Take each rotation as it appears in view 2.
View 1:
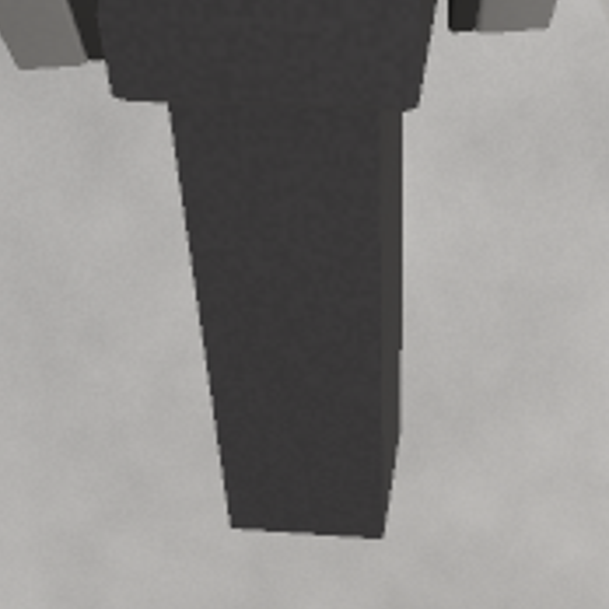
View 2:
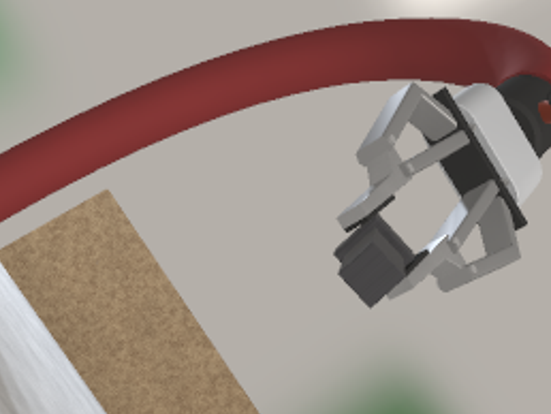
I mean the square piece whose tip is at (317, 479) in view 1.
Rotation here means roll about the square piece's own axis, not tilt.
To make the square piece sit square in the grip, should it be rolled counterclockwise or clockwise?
clockwise
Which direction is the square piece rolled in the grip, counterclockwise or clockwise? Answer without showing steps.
counterclockwise
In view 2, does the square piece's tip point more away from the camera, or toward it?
toward
